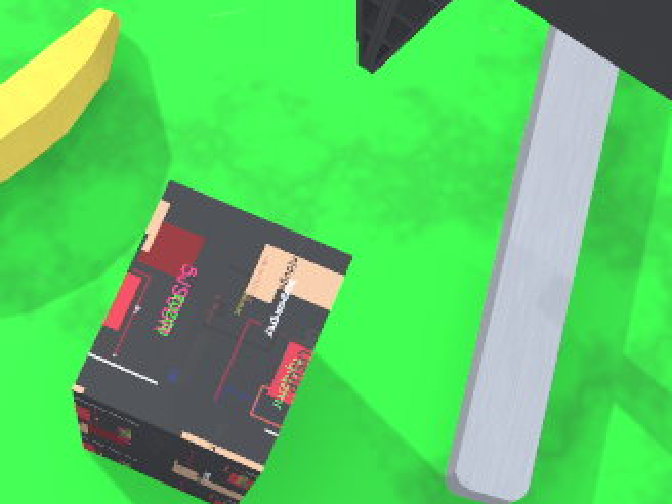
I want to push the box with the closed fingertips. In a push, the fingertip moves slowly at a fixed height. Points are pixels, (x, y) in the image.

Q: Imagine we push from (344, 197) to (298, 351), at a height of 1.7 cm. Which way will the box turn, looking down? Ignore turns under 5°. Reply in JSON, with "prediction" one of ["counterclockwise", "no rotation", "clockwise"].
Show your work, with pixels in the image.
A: In the image, it goes mostly down.
The center of mass is at (203, 362). Projected to the push's height, it's at (198, 381).
The push's line passes right of the center of mass.
Pushing down, right of the center of mass, turns it clockwise.
Answer: {"prediction": "clockwise"}
